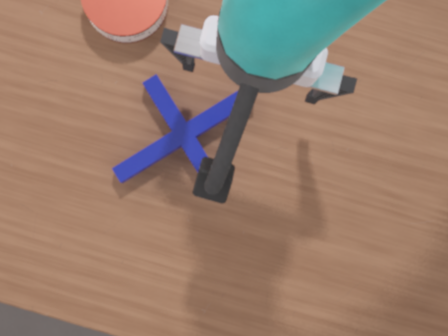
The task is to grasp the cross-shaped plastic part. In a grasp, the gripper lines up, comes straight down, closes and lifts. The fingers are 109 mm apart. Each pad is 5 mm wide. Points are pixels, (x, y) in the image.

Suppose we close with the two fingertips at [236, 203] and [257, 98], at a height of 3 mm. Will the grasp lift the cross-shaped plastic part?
No
